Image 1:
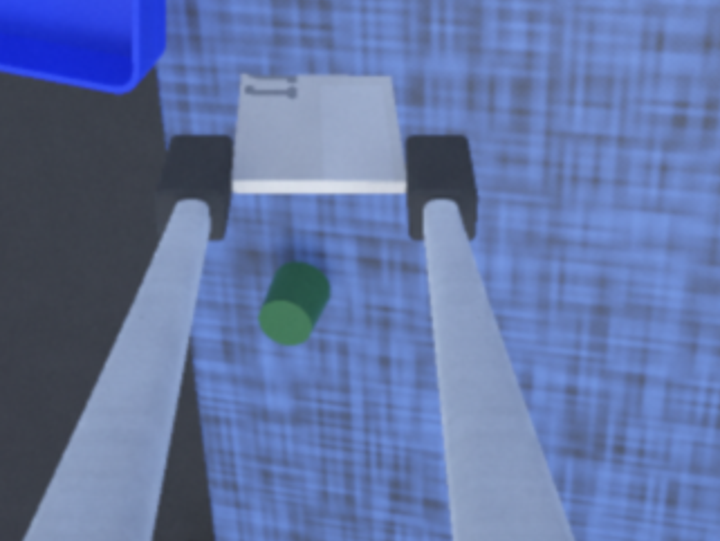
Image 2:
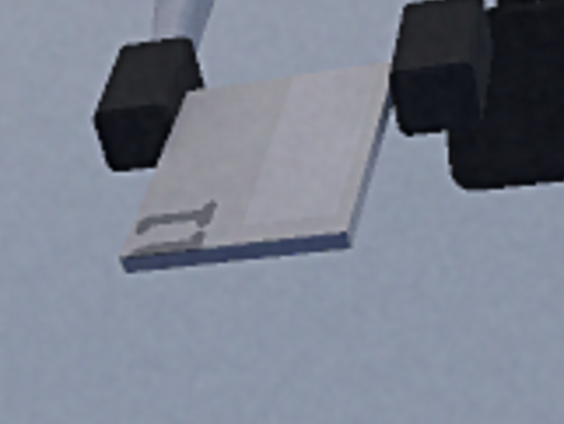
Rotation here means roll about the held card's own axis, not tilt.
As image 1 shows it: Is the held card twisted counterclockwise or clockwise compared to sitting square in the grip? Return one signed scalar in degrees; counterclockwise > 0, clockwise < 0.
-2.0
